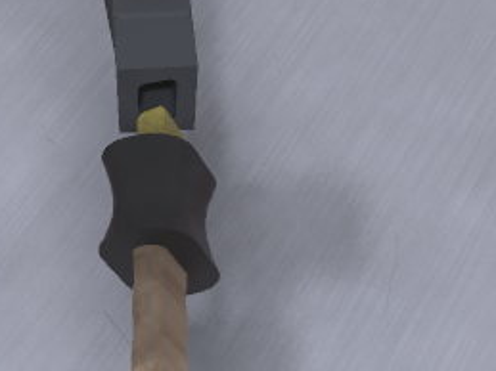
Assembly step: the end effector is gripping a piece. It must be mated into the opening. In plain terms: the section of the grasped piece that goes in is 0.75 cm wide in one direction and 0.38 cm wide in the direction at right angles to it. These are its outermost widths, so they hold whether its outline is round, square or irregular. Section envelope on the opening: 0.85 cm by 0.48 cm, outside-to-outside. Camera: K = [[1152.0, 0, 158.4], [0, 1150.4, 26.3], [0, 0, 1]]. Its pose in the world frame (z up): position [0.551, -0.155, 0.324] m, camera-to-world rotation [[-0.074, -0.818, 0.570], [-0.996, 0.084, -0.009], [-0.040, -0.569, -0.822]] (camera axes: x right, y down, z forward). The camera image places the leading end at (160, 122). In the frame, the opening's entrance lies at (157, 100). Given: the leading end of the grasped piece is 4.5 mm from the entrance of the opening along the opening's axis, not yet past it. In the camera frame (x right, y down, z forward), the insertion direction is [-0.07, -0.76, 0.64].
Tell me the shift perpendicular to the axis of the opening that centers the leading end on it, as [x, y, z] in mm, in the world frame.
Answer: [-0.2, 0.1, -1.7]
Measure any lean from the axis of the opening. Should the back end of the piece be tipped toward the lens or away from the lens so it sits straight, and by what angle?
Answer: Toward the lens, 1.6°
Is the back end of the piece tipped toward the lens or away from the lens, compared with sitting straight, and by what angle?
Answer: Away from the lens, 1.6°
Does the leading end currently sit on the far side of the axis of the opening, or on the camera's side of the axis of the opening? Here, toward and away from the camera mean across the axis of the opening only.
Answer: Camera's side
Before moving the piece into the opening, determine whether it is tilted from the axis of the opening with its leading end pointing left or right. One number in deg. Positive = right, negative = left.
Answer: 4.1
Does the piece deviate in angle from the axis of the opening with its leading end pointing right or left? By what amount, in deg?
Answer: 4.1° right
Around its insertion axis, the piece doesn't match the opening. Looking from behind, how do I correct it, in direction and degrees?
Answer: Clockwise by 22.0°
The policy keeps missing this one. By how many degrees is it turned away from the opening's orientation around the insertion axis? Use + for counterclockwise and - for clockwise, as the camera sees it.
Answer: 22.0°
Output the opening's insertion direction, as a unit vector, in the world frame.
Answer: [1.00, 0.00, -0.09]
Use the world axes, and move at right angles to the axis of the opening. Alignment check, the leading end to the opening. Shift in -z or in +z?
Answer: -z
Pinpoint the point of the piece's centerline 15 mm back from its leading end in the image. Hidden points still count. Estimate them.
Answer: (160, 233)
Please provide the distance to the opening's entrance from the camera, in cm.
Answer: 14.4 cm
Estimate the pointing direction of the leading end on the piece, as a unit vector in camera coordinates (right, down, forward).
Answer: [0.00, -0.78, 0.62]
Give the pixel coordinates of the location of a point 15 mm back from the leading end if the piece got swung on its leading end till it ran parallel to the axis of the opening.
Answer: (169, 230)
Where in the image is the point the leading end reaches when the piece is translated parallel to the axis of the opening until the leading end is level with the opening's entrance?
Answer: (157, 92)
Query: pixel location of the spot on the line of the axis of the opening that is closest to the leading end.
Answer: (160, 130)
